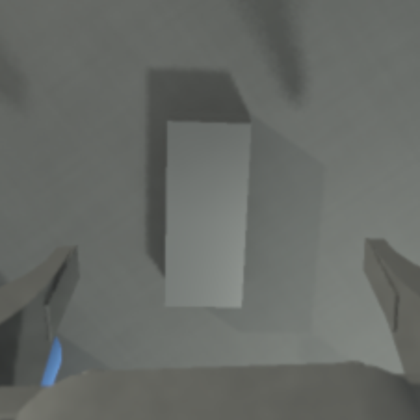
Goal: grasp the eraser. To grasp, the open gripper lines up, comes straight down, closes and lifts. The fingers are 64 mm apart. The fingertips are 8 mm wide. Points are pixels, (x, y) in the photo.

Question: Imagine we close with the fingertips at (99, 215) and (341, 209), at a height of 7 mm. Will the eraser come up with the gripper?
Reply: Yes.
